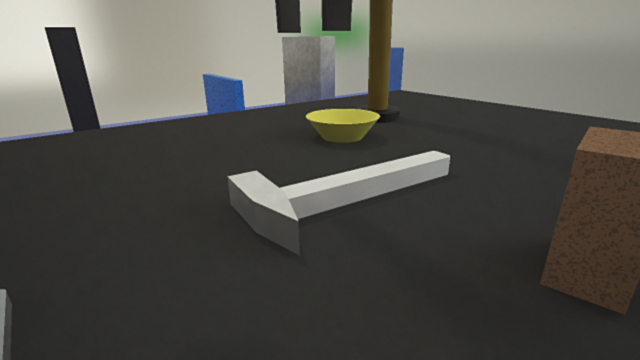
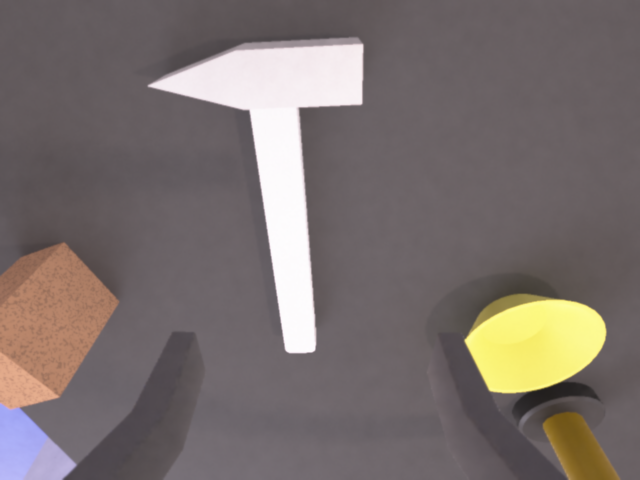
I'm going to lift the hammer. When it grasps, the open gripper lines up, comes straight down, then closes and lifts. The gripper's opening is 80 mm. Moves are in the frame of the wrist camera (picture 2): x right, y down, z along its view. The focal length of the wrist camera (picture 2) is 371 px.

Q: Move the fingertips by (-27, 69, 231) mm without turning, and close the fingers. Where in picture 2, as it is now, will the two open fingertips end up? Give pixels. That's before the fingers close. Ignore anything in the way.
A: (249, 351) and (332, 351)

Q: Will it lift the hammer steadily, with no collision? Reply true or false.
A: false

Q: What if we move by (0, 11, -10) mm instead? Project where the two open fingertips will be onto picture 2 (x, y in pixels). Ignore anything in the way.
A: (190, 399) and (441, 399)

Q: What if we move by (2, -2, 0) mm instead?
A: (208, 347) and (439, 347)

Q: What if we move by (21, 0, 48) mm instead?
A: (278, 322) and (445, 322)

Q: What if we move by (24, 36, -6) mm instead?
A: (269, 469) and (511, 469)

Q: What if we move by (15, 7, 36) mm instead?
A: (261, 344) and (442, 344)

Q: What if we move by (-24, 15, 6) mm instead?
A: (138, 391) and (360, 391)

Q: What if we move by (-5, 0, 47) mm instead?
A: (221, 323) and (390, 323)

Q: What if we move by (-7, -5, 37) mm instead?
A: (211, 316) and (390, 317)
